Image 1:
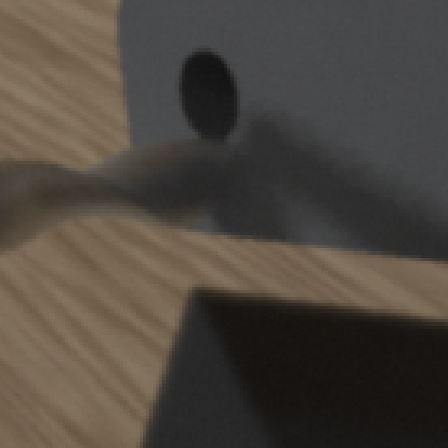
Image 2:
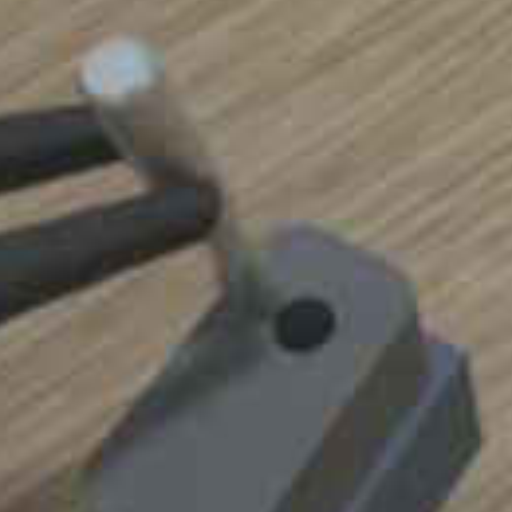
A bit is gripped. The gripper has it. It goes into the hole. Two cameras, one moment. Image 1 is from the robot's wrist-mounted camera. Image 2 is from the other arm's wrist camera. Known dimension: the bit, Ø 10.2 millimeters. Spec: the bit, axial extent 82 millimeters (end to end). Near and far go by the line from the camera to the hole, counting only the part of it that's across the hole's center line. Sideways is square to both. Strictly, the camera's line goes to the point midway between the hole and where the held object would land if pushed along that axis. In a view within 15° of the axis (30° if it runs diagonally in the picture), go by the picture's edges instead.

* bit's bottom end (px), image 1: (214, 179)
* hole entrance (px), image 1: (208, 96)
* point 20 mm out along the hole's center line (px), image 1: (55, 119)
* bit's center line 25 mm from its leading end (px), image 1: (37, 202)
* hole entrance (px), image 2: (303, 324)
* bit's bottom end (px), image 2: (257, 299)
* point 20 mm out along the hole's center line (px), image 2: (283, 264)
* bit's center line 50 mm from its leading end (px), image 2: (179, 174)
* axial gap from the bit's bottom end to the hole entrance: 1 mm
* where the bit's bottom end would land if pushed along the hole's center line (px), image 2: (258, 301)
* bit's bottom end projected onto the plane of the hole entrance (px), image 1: (219, 178)
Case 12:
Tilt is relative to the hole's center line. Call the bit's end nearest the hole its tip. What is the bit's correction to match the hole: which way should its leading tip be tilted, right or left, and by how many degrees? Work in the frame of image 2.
Left, 4 degrees
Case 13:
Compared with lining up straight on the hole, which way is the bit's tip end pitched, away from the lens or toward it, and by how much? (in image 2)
Away from the lens, 7°
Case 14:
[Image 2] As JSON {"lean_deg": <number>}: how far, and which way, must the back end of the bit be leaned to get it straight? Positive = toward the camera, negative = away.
{"lean_deg": -7}
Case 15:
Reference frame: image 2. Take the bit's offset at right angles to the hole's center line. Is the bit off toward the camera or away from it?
away
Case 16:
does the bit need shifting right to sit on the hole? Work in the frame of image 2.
yes
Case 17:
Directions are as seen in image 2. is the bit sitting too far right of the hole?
no
